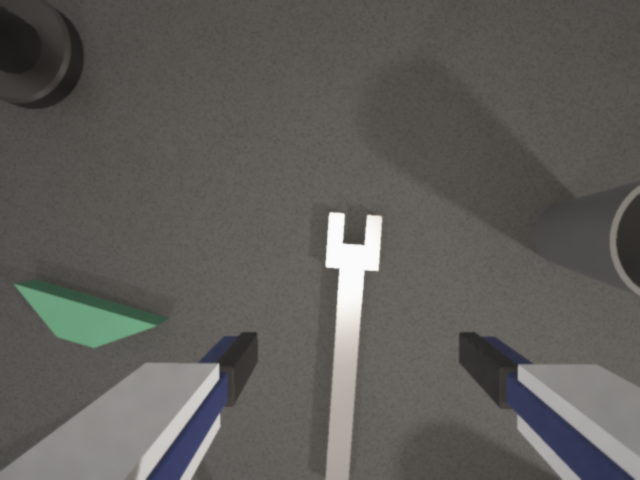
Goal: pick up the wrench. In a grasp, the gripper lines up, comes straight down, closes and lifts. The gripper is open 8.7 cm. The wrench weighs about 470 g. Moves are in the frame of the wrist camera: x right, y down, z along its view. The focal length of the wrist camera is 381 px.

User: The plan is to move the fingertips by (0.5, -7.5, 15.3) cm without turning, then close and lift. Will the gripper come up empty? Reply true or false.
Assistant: true

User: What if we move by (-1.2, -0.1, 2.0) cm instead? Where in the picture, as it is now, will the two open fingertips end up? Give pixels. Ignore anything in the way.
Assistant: (239, 333) and (418, 333)

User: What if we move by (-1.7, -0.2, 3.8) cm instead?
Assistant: (238, 323) and (401, 323)
